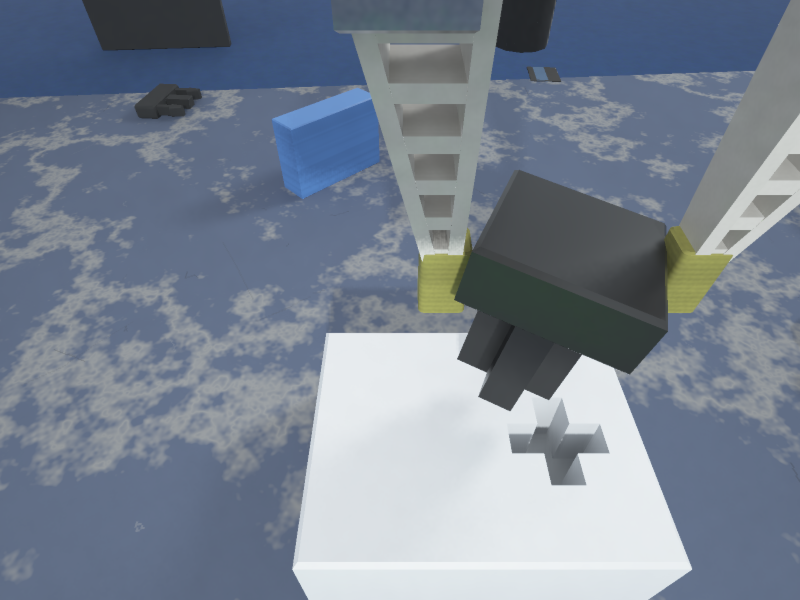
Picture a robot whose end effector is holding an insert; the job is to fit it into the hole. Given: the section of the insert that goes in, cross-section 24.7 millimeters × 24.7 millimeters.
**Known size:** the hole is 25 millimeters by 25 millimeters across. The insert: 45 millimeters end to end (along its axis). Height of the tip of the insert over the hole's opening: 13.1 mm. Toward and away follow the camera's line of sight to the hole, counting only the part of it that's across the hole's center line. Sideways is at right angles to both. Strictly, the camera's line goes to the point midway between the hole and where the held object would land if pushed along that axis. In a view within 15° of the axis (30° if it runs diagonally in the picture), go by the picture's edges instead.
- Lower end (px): (504, 370)
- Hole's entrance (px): (557, 438)
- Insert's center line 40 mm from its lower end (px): (570, 253)
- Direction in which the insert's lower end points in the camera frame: [-0.18, 0.69, 0.70]
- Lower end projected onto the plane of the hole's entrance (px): (497, 398)
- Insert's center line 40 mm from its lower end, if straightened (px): (535, 251)

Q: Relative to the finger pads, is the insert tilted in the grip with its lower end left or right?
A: Left

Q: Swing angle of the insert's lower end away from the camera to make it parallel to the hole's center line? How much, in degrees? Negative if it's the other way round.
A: 5

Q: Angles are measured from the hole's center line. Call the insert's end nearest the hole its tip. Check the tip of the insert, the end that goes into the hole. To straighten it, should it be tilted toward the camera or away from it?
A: Away from it

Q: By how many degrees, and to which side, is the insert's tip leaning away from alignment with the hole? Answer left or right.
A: 9 degrees, left

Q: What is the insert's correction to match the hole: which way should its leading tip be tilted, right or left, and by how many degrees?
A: Right, 9 degrees

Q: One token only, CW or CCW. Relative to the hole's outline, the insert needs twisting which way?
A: CCW

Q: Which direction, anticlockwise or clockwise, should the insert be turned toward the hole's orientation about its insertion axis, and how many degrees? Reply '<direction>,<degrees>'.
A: anticlockwise,23

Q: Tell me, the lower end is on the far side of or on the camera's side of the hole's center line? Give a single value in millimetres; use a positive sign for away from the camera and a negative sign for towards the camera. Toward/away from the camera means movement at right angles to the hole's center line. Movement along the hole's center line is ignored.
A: 4.5

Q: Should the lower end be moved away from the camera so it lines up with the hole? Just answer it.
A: No

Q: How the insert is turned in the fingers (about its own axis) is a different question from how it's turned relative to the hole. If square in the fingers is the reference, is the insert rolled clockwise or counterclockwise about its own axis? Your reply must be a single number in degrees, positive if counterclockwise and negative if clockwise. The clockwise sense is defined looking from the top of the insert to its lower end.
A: -23

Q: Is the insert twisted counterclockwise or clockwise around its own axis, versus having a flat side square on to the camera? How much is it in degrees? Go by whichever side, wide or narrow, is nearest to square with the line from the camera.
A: Counterclockwise, 8°

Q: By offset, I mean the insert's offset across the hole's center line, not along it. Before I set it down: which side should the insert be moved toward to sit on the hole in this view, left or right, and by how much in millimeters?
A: Right, 17.9 millimeters

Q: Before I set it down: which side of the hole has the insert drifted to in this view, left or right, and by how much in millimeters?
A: Left, 17.9 millimeters
